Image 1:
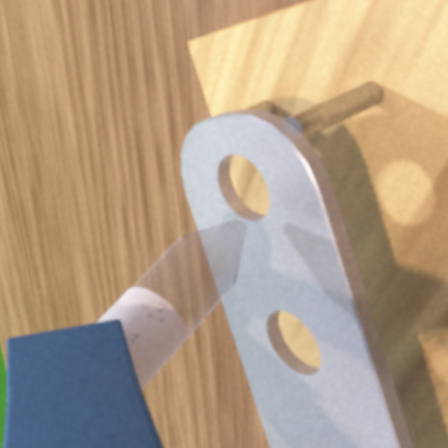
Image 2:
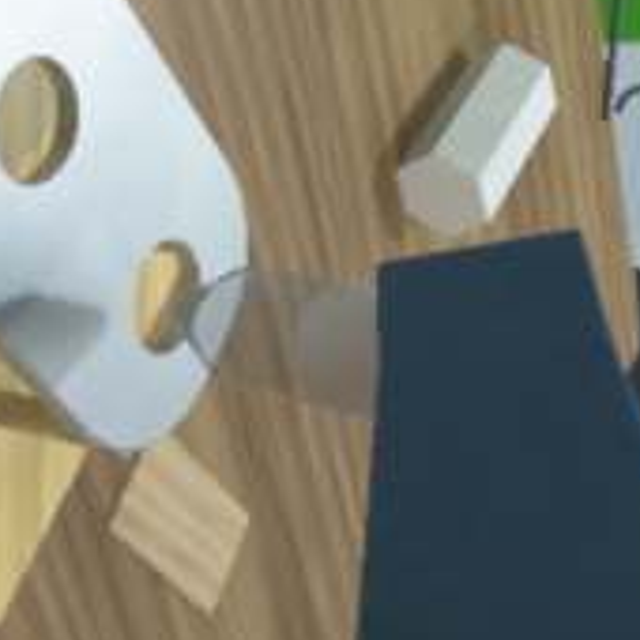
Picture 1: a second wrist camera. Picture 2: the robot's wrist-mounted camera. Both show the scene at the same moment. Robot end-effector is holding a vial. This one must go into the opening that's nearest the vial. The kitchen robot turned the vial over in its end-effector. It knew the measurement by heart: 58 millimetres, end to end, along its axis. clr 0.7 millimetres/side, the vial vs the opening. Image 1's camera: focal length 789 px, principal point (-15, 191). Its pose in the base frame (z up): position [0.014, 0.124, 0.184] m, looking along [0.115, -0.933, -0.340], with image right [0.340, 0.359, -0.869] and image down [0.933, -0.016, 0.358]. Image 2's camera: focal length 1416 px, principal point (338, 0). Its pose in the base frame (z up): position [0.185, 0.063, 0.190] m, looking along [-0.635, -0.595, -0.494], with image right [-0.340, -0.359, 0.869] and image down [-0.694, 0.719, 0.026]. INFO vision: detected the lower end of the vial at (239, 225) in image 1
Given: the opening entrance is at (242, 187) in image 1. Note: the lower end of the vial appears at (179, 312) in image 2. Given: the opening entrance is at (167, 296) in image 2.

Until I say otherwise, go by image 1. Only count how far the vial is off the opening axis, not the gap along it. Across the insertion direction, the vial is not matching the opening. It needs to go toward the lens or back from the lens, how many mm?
Back from the lens, 3 mm.
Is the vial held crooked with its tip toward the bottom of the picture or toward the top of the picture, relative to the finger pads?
Up
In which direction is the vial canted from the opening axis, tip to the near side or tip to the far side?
Far side
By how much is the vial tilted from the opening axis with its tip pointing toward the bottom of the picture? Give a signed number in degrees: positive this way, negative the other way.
-16
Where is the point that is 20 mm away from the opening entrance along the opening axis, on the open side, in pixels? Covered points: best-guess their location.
(166, 223)
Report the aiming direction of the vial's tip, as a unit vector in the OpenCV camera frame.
[0.69, -0.57, 0.44]
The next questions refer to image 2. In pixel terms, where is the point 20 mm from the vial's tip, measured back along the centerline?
(289, 335)
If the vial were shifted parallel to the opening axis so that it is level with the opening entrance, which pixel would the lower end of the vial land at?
(132, 304)
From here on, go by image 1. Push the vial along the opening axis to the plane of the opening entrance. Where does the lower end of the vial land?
(266, 212)
